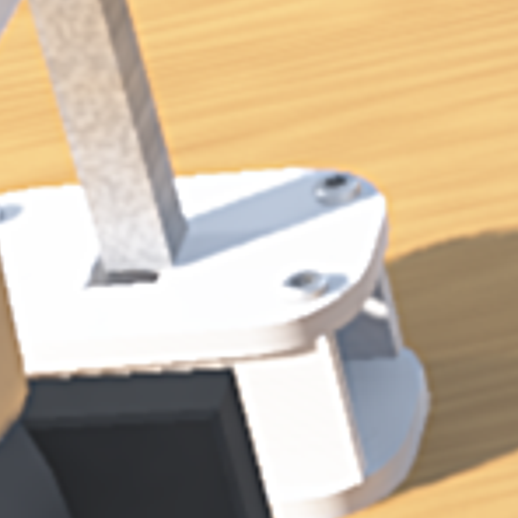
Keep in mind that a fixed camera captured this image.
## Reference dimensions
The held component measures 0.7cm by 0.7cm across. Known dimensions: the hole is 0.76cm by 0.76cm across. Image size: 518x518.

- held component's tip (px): (148, 254)
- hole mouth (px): (129, 264)
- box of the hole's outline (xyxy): [84, 241, 173, 287]
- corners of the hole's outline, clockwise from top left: (101, 247), (173, 241), (157, 282), (84, 287)
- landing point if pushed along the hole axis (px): (148, 255)
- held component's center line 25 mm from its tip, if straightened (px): (90, 42)

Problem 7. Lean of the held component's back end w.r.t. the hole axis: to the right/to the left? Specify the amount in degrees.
0°

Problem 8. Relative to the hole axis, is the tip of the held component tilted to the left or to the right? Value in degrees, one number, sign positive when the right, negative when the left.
0

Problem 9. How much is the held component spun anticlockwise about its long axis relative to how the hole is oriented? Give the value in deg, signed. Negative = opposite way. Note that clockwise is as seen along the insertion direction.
-2

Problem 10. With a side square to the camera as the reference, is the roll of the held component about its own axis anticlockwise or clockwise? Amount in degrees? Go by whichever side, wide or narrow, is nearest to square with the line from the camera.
clockwise, 22°
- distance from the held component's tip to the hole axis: 2.3 mm
